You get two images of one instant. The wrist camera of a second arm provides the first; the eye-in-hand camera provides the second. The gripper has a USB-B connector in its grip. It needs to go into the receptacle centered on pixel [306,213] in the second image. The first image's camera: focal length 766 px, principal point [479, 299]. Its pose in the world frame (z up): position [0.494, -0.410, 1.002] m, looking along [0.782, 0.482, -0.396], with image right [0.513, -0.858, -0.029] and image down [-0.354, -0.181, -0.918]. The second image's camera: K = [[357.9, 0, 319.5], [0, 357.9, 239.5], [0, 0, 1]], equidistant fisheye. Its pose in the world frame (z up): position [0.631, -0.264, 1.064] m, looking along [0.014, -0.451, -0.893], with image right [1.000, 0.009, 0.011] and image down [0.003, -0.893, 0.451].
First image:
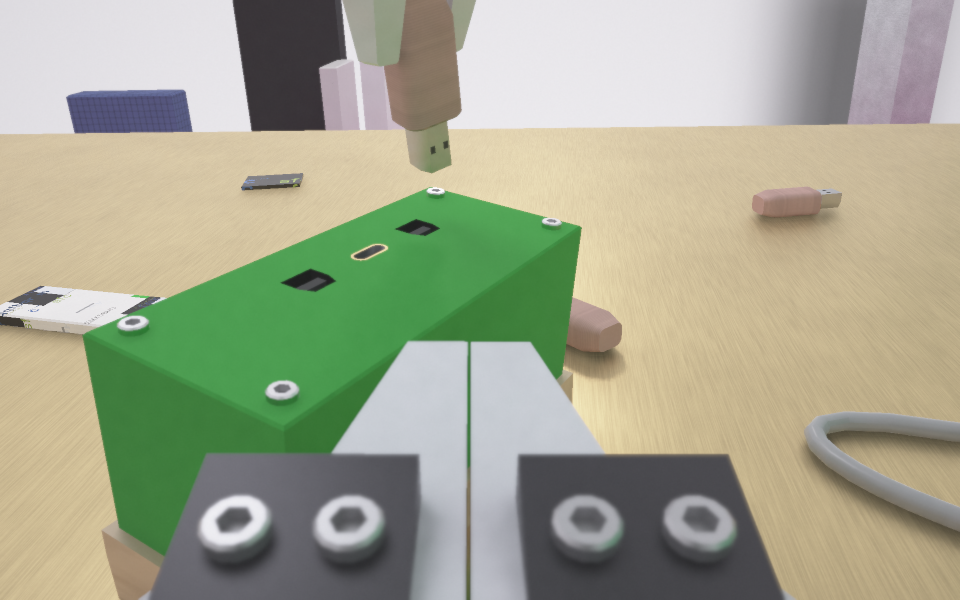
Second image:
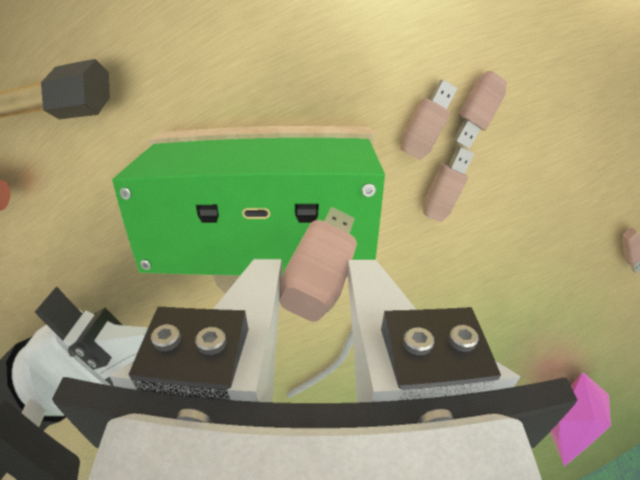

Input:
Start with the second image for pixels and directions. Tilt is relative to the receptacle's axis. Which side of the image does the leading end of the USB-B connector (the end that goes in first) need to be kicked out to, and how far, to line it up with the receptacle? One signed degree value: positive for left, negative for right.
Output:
15°
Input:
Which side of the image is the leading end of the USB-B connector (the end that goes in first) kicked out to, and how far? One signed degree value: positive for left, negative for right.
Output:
-15°
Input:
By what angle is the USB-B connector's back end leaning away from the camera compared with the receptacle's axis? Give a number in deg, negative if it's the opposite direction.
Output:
-1
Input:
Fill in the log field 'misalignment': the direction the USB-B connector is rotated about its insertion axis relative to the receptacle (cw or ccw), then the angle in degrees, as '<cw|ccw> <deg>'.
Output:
cw 22
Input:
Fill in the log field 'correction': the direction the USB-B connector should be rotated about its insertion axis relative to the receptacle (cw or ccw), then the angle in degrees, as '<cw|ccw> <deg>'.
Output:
ccw 22
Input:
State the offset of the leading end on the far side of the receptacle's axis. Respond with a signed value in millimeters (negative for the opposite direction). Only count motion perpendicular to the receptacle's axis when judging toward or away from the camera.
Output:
-3.4
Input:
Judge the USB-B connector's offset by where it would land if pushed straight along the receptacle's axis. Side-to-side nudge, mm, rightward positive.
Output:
-10.5 mm
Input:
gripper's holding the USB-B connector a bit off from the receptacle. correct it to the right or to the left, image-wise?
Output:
to the left
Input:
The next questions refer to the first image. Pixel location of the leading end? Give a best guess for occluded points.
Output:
[433, 164]
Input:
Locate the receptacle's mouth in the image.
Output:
[419, 228]
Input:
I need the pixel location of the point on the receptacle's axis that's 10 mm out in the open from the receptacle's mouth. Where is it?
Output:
[420, 185]
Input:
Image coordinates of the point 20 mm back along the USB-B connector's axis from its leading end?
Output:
[422, 82]
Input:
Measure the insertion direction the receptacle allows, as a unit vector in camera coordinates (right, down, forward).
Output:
[-0.07, 0.89, 0.45]
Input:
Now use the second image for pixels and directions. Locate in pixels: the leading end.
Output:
[338, 221]
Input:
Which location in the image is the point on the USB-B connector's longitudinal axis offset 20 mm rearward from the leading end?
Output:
[323, 256]
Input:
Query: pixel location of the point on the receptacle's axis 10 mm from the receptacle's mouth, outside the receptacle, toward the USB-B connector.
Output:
[306, 228]
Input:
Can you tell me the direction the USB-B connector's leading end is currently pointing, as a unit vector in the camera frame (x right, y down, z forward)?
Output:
[0.25, -0.53, 0.81]
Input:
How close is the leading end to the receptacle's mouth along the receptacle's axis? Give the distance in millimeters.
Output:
11.8 mm
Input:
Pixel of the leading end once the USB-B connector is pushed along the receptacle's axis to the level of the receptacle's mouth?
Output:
[336, 203]
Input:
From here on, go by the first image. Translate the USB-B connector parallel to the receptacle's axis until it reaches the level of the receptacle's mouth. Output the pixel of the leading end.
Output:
[431, 212]
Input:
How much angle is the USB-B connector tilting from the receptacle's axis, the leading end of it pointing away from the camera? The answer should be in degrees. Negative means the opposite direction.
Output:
13
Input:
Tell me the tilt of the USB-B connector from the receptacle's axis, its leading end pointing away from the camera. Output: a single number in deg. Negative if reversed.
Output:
13
